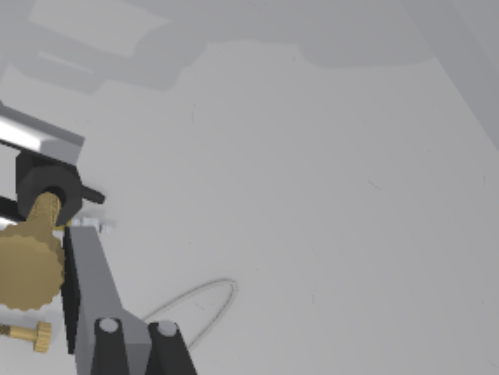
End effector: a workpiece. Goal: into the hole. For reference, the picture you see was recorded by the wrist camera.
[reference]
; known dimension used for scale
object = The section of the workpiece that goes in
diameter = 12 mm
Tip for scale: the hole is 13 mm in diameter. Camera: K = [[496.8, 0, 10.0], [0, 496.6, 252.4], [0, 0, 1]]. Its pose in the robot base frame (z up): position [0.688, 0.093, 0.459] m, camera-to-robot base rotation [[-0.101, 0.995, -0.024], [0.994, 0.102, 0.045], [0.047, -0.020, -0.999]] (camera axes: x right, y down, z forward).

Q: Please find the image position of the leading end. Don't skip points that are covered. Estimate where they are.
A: [47, 204]
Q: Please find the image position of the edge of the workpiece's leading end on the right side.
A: [60, 202]
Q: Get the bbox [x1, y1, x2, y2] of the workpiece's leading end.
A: [35, 192, 60, 216]
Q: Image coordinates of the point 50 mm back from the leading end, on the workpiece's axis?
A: [31, 247]
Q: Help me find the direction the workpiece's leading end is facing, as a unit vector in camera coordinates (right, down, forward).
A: [0.19, -0.41, 0.89]
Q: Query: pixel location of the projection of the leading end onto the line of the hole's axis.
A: [54, 204]
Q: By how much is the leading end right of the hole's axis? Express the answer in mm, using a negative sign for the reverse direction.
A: -2.9
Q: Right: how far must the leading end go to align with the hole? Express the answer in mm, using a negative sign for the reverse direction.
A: 2.9
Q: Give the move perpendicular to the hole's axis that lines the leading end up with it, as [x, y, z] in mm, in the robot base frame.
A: [-0.3, 2.9, 0.1]
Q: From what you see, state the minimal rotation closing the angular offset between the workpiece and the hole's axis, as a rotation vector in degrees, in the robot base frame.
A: [-10, 2, 5]
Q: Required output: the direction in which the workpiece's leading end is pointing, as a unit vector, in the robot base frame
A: [-0.45, 0.19, -0.87]
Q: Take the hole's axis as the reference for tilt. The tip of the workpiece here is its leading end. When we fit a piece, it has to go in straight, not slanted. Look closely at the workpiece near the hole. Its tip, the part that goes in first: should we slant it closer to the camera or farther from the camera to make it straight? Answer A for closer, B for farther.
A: A
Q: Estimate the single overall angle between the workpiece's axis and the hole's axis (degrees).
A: 11.1°
